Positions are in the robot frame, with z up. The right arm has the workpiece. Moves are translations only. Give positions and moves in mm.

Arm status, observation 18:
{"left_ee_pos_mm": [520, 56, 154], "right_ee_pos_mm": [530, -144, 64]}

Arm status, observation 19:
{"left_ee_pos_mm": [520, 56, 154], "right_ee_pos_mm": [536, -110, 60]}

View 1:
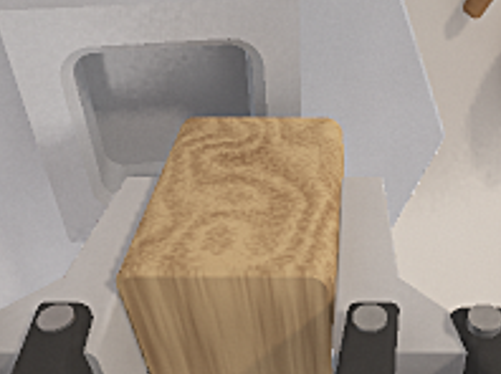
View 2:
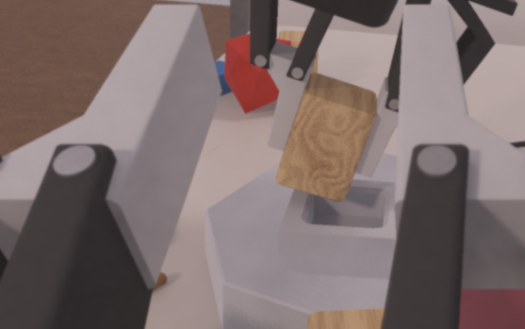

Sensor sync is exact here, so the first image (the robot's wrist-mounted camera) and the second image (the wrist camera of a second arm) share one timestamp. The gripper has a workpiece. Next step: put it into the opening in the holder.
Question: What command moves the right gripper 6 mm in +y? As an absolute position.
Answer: [536, -104, 60]
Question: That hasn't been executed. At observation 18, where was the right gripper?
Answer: [530, -144, 64]
